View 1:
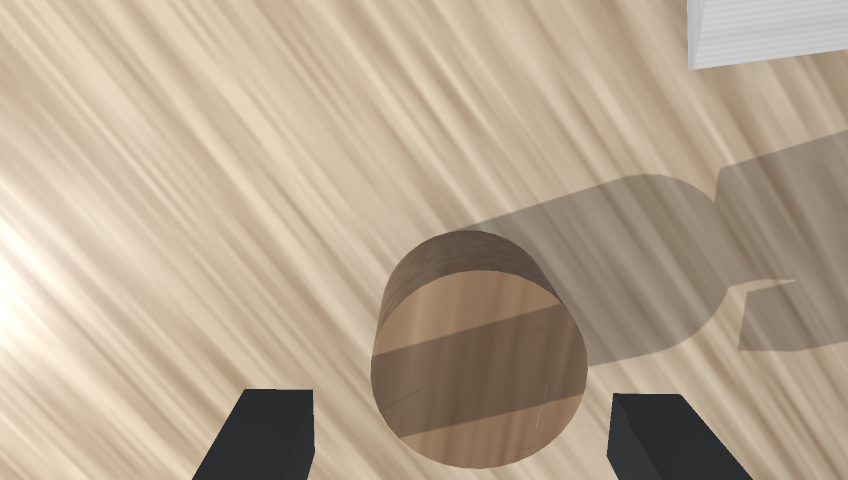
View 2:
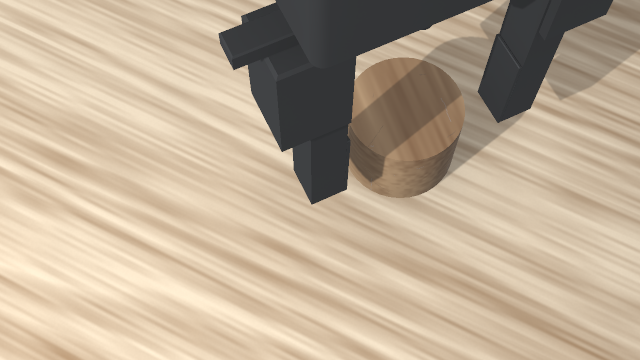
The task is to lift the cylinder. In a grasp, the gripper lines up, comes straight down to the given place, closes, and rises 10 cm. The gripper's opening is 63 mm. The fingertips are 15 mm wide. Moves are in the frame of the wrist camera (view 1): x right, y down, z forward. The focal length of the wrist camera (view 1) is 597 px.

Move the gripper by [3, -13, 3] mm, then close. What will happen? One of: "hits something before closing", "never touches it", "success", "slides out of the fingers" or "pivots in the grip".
success

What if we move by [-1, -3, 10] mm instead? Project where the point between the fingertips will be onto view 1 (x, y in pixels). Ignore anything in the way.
[455, 394]
